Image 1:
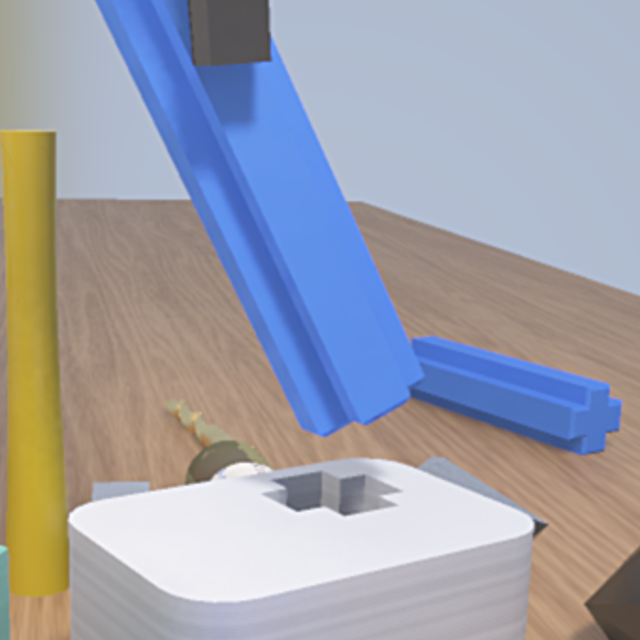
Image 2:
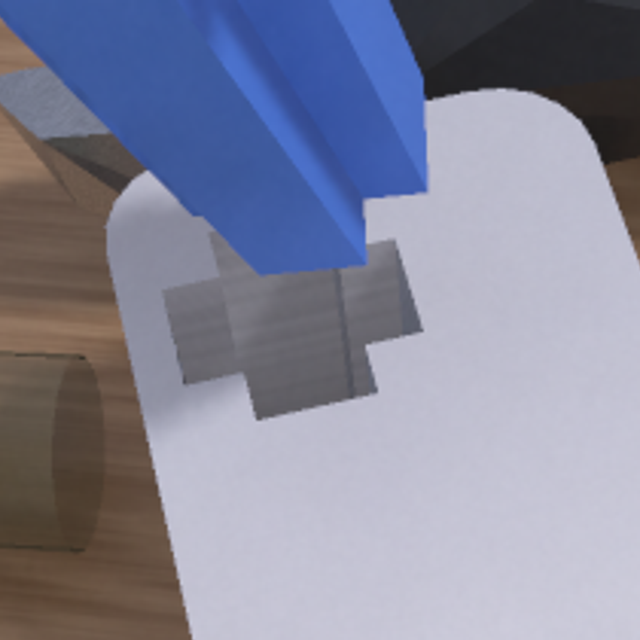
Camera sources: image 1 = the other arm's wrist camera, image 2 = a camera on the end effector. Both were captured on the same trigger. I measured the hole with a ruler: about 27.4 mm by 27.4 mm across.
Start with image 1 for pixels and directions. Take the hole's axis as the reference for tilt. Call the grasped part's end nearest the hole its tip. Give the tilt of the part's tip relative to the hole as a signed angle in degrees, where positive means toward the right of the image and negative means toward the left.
+26°
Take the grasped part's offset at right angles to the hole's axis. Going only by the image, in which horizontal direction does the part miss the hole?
Rightward
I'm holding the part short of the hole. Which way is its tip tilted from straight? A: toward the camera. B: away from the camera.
B
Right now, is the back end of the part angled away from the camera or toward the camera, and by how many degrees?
Toward the camera, 3 degrees
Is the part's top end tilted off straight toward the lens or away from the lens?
Toward the lens, 3 degrees.
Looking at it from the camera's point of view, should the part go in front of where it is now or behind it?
behind
